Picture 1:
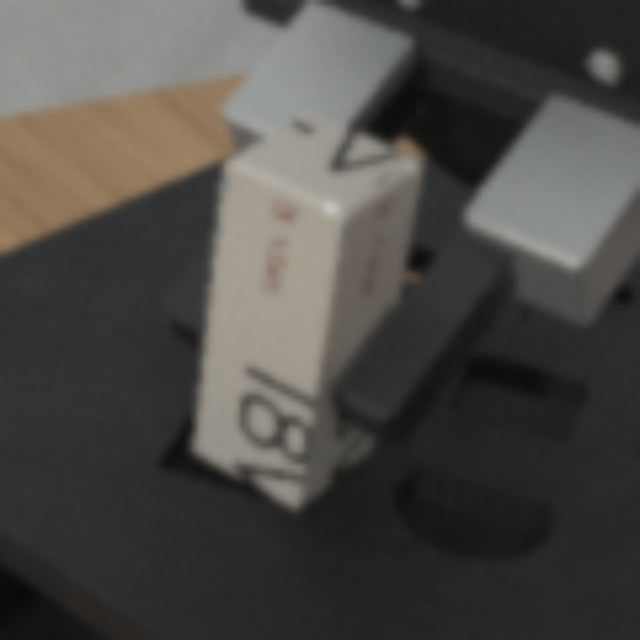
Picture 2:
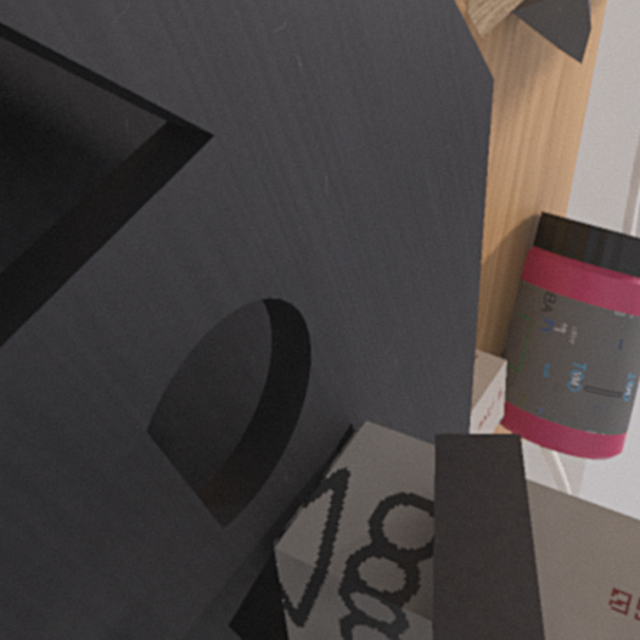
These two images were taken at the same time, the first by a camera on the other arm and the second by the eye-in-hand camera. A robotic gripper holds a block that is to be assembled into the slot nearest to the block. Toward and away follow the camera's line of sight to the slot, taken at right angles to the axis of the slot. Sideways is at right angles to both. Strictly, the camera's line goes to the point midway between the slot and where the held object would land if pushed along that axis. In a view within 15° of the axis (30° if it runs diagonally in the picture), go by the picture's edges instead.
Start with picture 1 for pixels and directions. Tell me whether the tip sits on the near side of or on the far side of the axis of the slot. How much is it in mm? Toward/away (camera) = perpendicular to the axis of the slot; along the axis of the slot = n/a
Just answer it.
2.5 mm to the near side
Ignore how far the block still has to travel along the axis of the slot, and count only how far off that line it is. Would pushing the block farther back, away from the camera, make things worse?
No
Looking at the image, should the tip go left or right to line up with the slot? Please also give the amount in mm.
3.9 mm left
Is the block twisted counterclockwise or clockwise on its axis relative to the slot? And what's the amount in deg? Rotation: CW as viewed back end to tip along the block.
17.5° clockwise
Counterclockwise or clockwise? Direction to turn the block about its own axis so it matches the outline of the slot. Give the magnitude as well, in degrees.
17.5° counterclockwise
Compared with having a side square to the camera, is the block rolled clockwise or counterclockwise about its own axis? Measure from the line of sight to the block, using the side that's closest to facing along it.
clockwise
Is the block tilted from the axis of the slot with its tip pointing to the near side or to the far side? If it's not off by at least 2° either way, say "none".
far side
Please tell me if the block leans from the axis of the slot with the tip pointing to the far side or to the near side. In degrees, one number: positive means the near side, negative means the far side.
-3.7
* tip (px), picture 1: (282, 454)
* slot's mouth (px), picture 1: (257, 446)
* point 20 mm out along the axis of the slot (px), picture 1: (273, 334)
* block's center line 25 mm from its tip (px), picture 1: (302, 318)
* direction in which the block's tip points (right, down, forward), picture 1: [-0.09, 0.76, 0.65]
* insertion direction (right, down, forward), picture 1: [-0.10, 0.80, 0.59]
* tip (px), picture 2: (324, 533)
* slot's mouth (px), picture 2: (320, 556)
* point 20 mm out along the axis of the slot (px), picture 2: (464, 636)
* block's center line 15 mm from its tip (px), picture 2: (436, 582)
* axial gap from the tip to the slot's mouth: 0.9 mm
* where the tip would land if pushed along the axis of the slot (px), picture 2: (319, 529)
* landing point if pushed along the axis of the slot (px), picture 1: (281, 459)
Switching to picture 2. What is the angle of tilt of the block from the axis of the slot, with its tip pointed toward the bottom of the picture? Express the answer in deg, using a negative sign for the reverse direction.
3.7
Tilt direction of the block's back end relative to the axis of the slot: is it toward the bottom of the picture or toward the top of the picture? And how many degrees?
3.7° up
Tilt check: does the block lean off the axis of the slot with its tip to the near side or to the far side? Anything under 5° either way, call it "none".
none
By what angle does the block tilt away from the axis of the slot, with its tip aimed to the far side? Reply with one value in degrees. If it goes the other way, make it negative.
-0.3
